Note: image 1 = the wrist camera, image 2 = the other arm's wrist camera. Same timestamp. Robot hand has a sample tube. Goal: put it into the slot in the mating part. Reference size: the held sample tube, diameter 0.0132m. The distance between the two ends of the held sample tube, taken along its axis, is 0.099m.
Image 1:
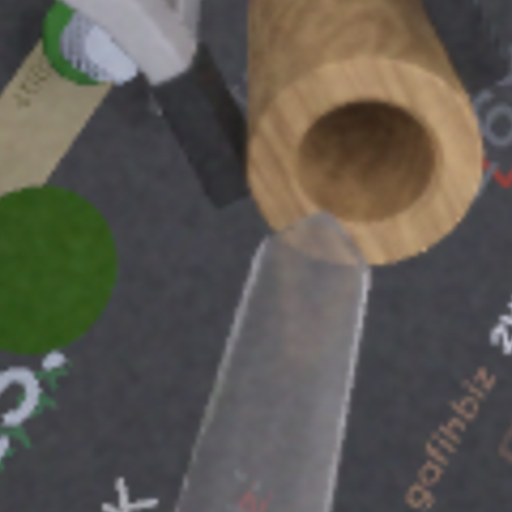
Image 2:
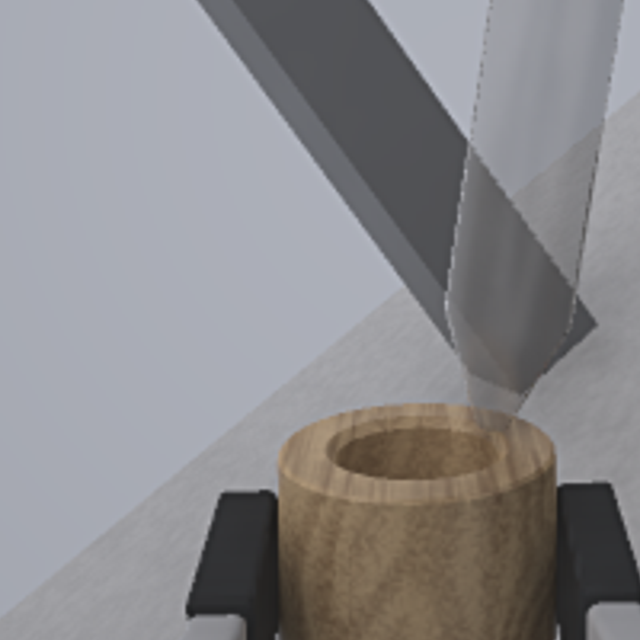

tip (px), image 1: x=323, y=222
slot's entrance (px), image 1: x=366, y=167
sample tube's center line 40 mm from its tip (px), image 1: x=273, y=430
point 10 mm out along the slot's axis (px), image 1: x=372, y=210
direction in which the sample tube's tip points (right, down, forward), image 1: [0.11, -0.43, 0.89]
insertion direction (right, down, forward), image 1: [-0.06, -0.45, 0.89]
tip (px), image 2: x=491, y=425
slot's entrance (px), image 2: x=417, y=445
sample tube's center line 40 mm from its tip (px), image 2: x=549, y=46
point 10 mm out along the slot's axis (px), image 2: x=417, y=346
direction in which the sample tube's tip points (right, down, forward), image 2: [-0.14, 0.98, 0.12]
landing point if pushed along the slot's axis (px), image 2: x=491, y=429
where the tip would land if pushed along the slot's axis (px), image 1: x=323, y=221

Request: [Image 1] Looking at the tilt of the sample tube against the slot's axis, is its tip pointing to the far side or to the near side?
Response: far side

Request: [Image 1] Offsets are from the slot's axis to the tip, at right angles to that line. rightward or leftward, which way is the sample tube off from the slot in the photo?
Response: leftward

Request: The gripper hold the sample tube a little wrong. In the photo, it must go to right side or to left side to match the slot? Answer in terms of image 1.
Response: Right side

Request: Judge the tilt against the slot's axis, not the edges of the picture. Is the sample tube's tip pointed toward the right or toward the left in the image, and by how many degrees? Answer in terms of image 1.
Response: Toward the right, 9°

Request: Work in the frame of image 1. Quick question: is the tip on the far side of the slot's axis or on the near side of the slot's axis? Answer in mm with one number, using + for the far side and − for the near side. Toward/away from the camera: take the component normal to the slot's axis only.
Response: 6.6

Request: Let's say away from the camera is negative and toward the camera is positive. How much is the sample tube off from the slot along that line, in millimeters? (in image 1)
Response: -6.6 mm

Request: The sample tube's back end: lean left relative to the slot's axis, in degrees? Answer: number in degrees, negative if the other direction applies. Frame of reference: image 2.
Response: -8
